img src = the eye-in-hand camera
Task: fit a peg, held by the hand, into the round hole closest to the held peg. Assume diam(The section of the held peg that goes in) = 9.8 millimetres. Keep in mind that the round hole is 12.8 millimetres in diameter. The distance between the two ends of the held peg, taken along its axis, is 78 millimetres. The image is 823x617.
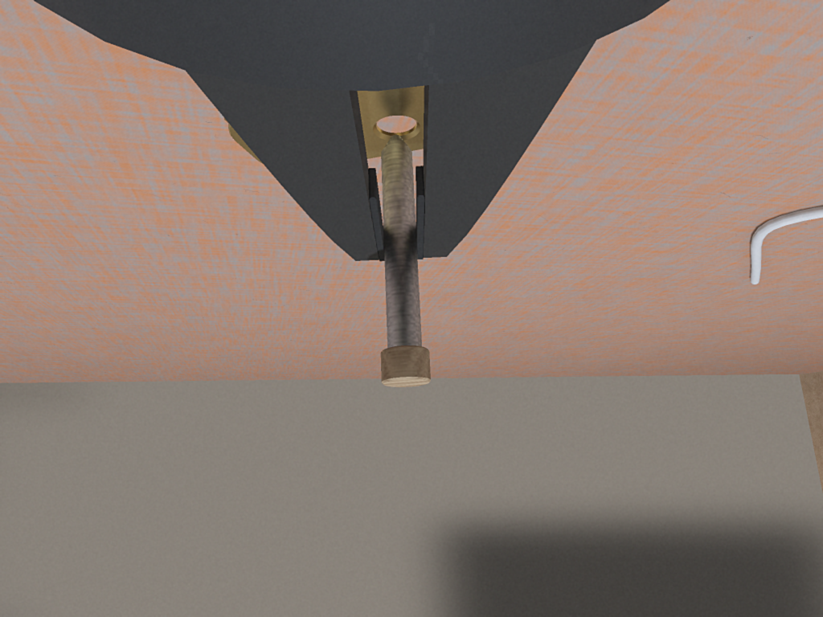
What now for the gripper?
Tilt the peg's back end 3° further from the camera, pivoting on its tip. Then slide it straight in.
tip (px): (395, 137)
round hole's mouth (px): (396, 128)
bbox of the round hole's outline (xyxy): [376, 117, 416, 139]
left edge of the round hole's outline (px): (376, 129)
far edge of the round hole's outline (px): (397, 139)
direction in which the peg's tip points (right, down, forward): [-0.04, -0.96, 0.29]
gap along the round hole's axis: 3.3 mm
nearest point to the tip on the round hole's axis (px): (397, 138)
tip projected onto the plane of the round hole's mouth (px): (395, 127)
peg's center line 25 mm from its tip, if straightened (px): (398, 211)
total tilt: 3°
